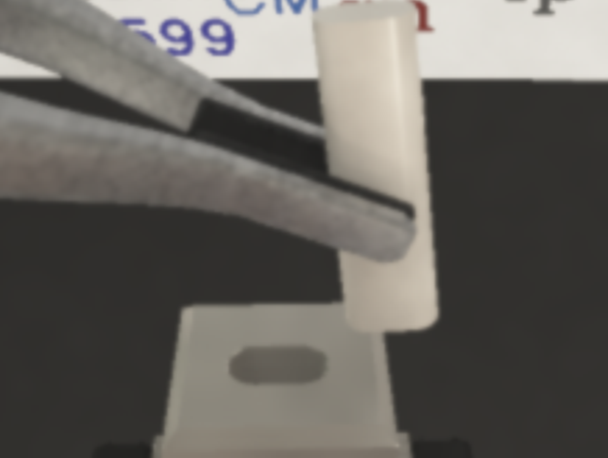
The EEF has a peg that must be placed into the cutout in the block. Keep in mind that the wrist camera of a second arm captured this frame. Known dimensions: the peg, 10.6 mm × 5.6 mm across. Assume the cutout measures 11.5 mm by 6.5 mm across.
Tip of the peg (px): [391, 315]
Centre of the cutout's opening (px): [277, 364]
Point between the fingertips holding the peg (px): [402, 210]
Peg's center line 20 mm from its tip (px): [377, 165]
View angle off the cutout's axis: 51°
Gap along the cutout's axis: 4.8 mm
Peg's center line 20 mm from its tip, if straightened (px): [396, 164]
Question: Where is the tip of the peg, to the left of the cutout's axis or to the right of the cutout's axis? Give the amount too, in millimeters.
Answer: 13.3 mm right
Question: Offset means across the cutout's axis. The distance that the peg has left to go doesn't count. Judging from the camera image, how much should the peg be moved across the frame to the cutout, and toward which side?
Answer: 13.3 mm toward the left
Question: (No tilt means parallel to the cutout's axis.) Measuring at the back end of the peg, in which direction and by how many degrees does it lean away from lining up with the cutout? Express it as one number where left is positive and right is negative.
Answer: +6°
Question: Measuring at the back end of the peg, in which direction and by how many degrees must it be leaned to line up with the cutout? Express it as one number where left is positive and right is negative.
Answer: -6°
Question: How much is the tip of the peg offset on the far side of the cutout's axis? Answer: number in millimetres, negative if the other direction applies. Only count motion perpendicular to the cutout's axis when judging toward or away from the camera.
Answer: 2.9
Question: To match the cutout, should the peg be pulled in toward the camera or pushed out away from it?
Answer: Pulled in
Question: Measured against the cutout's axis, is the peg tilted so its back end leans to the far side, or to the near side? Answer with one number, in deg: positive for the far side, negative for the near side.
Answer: 0
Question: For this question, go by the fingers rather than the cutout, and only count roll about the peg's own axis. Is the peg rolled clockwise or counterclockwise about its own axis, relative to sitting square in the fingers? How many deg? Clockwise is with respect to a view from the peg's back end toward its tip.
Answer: 3° clockwise
